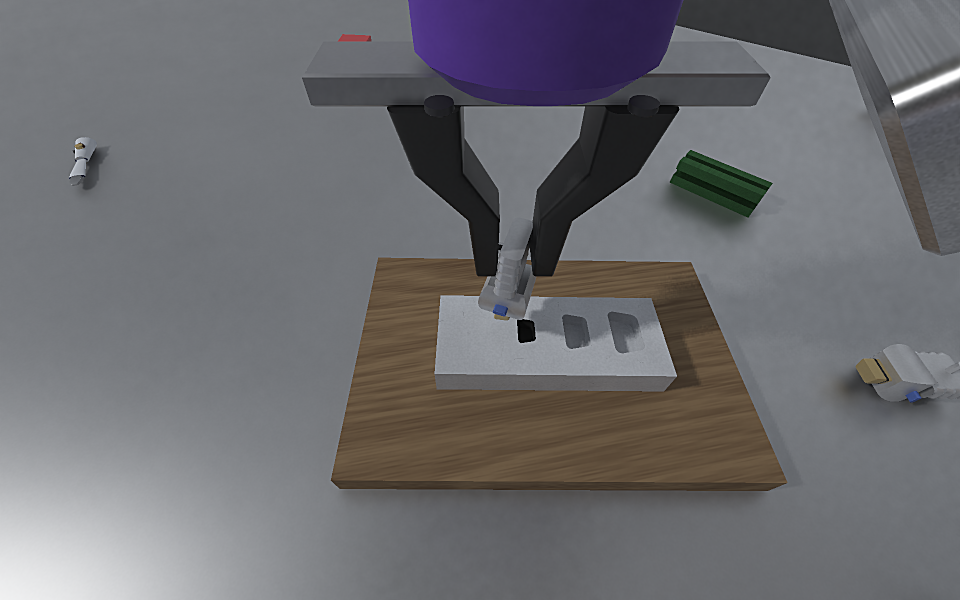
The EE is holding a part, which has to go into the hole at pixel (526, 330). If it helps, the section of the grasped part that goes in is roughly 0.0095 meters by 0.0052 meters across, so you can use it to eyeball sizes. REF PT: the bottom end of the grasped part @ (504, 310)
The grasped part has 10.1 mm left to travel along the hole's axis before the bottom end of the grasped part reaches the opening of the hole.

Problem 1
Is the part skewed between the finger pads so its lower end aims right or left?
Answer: Left
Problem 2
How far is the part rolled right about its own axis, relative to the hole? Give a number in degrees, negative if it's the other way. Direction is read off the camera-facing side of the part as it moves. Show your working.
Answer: Across its lower end, its midline runs from (497, 308) to (511, 312)
Matched to the hole, that would run from (497, 310) to (511, 310)
So it's rolled about 18° left
So: -18
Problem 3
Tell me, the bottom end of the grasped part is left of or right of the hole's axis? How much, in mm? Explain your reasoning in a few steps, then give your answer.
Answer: Lower end at (504, 310), hole at (526, 330)
Gap along the axis ≈ 10.1 mm
Pushed straight in, it lands at (502, 326)
Its miss has a component of 24.2 px left
Scale that way ≈ 2.73 px/mm
Offset = 24.2 / 2.73 = 8.9 mm
So: Left, 8.9 mm
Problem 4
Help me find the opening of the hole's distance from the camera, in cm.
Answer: 14.9 cm
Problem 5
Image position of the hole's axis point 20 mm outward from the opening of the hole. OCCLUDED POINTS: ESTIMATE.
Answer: (533, 296)
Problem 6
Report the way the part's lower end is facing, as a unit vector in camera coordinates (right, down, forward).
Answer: [-0.06, 0.61, 0.79]
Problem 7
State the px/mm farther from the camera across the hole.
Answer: 2.3
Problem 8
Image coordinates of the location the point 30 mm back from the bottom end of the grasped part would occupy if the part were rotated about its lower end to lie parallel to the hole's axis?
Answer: (511, 249)
